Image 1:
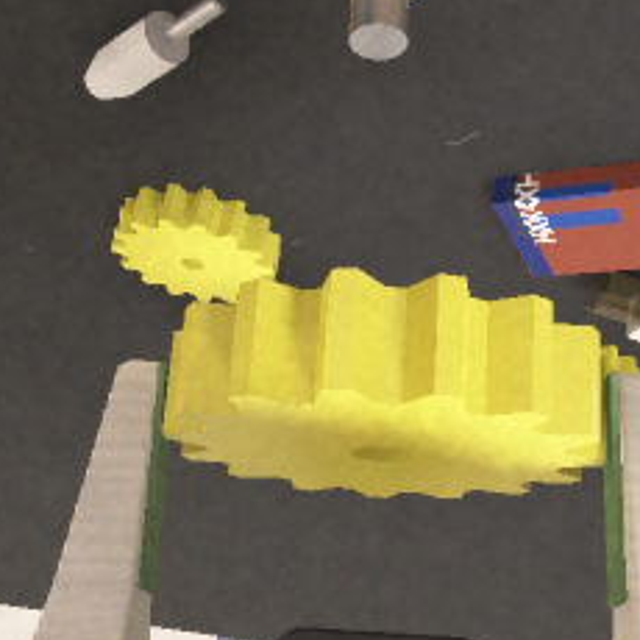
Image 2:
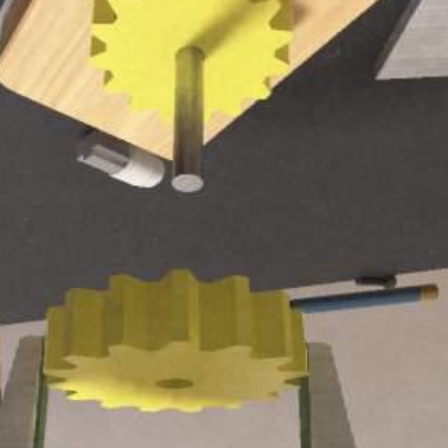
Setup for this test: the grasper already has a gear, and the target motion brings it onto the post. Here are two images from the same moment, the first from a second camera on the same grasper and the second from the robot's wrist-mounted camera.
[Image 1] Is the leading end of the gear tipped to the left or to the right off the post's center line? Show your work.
Leading end at [388, 354]
10 mm back along its center line: [383, 445]
If it were straight, that would be at [386, 445]
The difference has a component of 2.7 px to the left
At about 9.59 px/mm, that's 2.7 / 9.59 = 0.3 mm
Its rear end leans asin(0.3 / 10) = 2° that way, so its leading end points to the right
Answer: right

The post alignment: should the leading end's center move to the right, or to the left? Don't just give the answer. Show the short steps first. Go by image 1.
Leading end at [388, 354], post at [378, 42]
Gap along the axis ≈ 34.2 mm
Pushed straight on, it lands at [395, 78]
Its miss has a component of 17.9 px to the right
Scale that way ≈ 8.8 px/mm
Offset = 17.9 / 8.8 = 2.0 mm
Answer: left

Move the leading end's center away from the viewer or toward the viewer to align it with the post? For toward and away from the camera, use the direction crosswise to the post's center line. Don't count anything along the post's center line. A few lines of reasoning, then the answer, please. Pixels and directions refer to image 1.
Image 1: leading end at [388, 354], post at [378, 42]
Image 2: leading end at [174, 325], post at [187, 183]
Let g be the gap along the axis, d the offset away from image 1's camera, and s the offset to the right in image 1
s ≈ 2.0 mm
In image 1 it looks 31.8 mm out along the axis: 0.81 g + 0.58 d - 0.01 s = 31.8
In image 2 it looks 24.7 mm out along the axis: 0.83 g - 0.55 d - 0.01 s = 24.7
Solving: g = 34.3 mm, d = 6.9 mm
Answer: toward
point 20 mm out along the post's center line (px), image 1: [373, 205]
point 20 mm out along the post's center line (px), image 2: [185, 270]
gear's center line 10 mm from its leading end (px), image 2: [174, 378]
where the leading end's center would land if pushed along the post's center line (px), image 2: [178, 163]
